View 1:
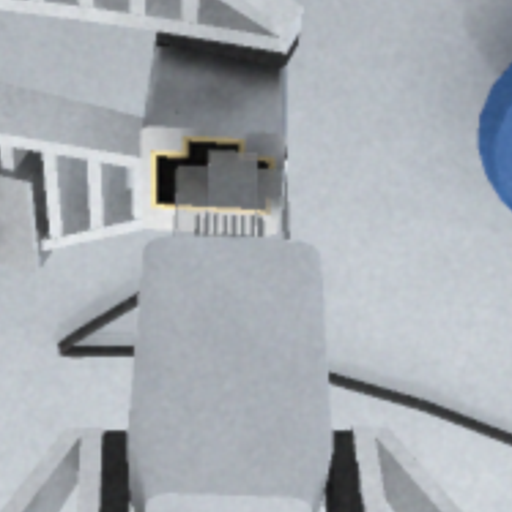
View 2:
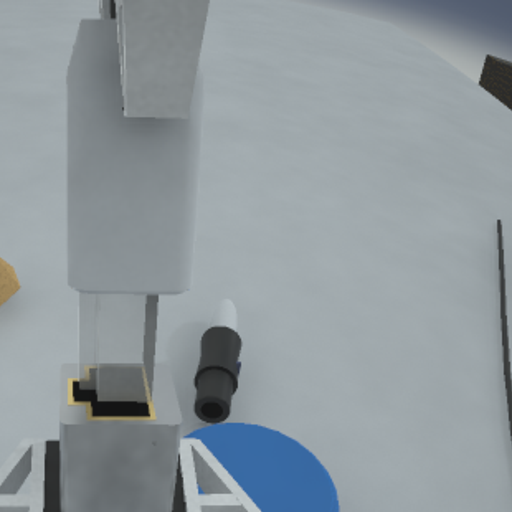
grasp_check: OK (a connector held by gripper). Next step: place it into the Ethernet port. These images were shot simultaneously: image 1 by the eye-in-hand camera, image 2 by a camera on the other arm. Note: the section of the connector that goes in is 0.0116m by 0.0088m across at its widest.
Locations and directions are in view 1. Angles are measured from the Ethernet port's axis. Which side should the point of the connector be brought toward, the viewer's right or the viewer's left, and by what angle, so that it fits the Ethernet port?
The viewer's right, 2°

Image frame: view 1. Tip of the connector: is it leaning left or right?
Left.

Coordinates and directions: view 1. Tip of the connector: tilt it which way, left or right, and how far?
2° to the right

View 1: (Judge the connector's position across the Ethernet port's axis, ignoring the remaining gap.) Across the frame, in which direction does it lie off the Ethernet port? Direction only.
right
